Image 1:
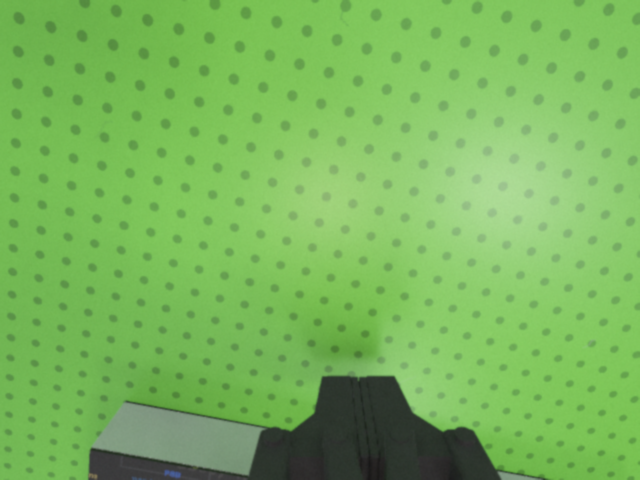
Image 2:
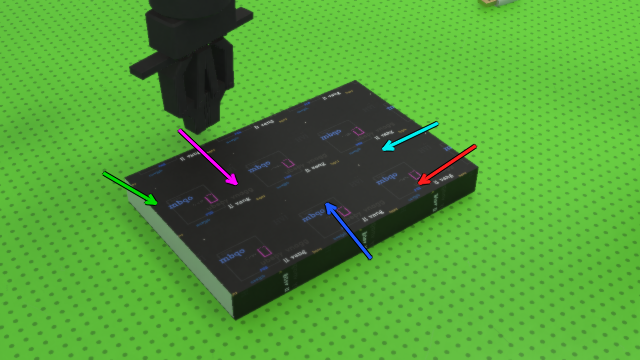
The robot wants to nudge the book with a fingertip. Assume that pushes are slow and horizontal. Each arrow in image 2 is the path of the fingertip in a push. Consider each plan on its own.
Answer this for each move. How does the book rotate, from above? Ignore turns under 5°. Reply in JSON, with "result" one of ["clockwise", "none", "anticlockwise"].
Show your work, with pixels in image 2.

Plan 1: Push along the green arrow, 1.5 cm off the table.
Center of mass: (303, 184)
Path: (104, 173) to (155, 203)
Looking along the push, its line passes 7.6 cm right of the center of mass.
Pushing on the right turns it counterclockwise.
Answer: {"result": "anticlockwise"}

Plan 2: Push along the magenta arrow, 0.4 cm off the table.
Center of mass: (303, 184)
Path: (179, 130) to (235, 183)
Looking along the push, its line passes 3.1 cm right of the center of mass.
Pushing on the right turns it counterclockwise.
Answer: {"result": "anticlockwise"}
